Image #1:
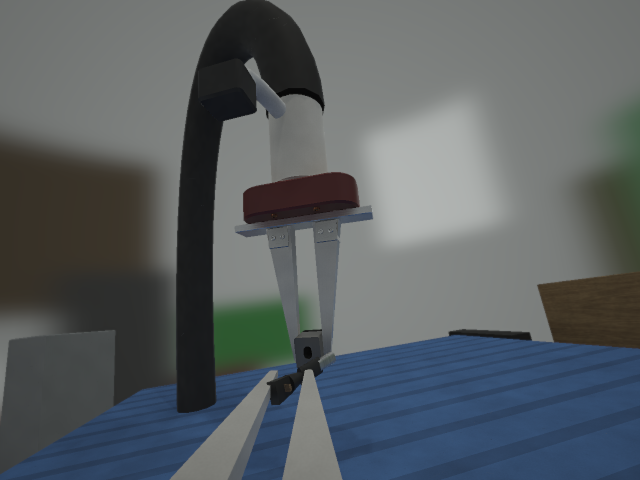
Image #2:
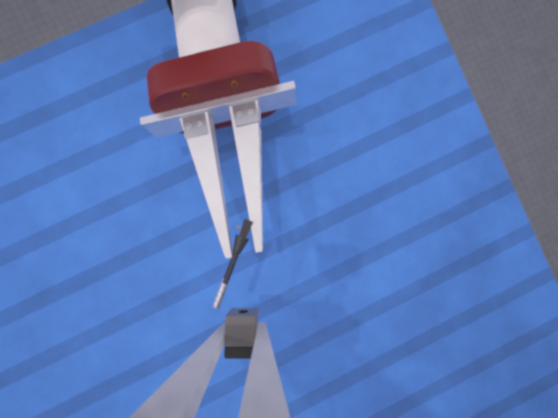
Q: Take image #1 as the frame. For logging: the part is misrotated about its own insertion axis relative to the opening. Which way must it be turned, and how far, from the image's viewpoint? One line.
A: clockwise 11.2 degrees
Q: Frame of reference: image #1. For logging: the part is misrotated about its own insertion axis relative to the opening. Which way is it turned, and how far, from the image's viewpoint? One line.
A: counterclockwise 11.2 degrees
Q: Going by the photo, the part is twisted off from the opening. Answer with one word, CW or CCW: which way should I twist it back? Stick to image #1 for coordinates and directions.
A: CW
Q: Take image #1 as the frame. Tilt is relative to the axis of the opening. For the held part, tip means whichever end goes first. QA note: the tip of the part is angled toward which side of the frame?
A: Right
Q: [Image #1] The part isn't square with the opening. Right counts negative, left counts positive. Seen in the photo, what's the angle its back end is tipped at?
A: 20.0°
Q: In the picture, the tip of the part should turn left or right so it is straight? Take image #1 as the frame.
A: left
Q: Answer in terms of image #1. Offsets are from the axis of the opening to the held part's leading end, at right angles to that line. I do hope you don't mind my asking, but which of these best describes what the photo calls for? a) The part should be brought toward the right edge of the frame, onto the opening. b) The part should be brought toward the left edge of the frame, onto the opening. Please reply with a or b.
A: b
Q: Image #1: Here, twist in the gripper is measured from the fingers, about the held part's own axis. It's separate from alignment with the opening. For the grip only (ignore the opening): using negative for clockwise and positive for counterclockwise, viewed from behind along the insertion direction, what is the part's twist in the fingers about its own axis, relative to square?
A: 16.3°
